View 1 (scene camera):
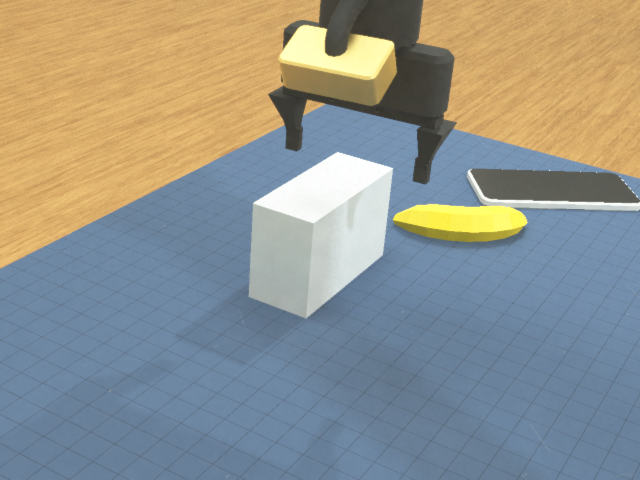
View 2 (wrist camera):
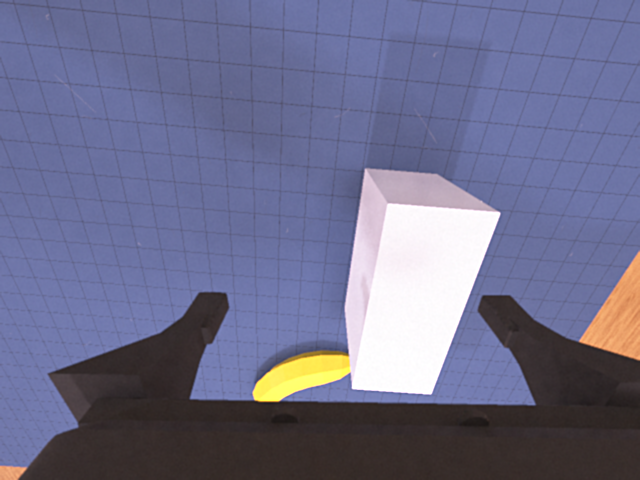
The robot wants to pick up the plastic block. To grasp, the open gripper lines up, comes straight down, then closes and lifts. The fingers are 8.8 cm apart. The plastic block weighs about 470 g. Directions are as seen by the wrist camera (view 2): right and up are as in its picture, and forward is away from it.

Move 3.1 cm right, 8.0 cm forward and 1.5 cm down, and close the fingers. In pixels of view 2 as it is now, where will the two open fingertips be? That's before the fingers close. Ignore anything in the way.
(317, 297) and (454, 298)

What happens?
It's held firmly, and lifts cleanly.
